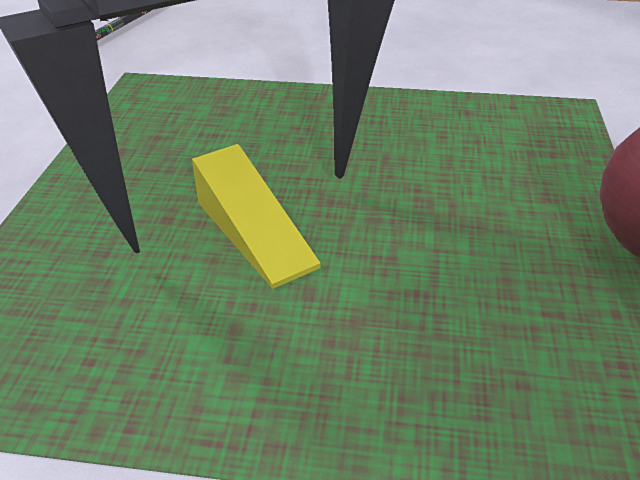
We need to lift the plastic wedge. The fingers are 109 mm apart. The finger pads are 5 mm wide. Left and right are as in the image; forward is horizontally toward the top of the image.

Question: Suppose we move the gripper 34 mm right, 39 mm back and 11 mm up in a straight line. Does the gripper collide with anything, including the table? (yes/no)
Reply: no
